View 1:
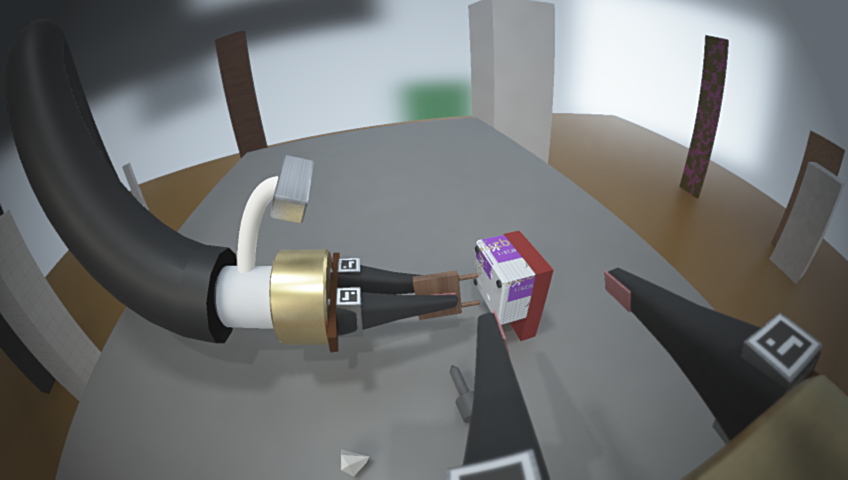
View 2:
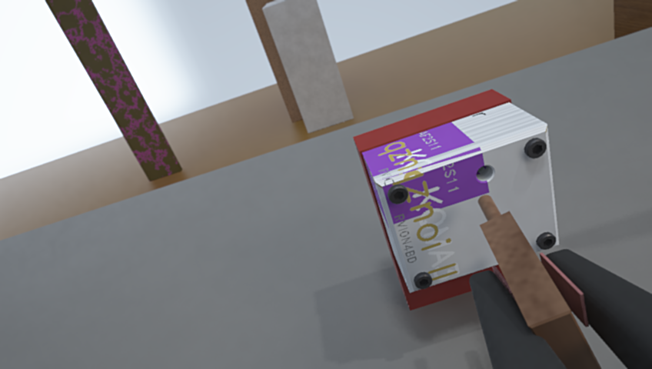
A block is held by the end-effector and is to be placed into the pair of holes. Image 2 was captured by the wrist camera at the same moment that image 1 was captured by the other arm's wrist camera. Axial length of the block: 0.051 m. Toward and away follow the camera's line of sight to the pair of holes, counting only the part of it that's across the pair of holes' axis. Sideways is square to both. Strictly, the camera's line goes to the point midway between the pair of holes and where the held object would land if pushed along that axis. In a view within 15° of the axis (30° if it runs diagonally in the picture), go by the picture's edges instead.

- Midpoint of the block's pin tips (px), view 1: (478, 289)
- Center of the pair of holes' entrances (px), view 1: (489, 285)
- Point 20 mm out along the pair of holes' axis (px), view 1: (466, 291)
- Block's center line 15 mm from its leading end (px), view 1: (460, 292)
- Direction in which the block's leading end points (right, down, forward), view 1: [0.99, -0.14, 0.03]
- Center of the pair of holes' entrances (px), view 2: (491, 206)
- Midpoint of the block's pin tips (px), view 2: (500, 228)
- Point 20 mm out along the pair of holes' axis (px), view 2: (521, 239)
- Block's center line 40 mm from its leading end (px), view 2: (556, 329)
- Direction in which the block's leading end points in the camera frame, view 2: [0.02, -0.50, 0.86]
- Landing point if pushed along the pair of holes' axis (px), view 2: (488, 213)
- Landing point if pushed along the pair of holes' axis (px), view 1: (489, 286)

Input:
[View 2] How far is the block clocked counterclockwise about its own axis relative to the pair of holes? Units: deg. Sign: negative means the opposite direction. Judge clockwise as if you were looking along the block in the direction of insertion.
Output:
15

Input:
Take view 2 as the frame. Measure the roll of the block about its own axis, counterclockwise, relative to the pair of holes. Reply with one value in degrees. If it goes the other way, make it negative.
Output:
15

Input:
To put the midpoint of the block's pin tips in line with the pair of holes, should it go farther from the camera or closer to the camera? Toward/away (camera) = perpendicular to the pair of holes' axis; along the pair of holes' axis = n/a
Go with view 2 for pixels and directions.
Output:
Closer

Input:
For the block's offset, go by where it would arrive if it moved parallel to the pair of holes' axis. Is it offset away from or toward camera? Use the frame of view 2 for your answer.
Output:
Away

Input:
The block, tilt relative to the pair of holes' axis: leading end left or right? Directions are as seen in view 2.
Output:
Right

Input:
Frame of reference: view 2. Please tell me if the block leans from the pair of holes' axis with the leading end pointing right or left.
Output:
Right

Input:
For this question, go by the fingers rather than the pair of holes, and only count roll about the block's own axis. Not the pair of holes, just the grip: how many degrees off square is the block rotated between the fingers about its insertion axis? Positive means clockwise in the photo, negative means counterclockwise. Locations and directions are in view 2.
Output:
-15°
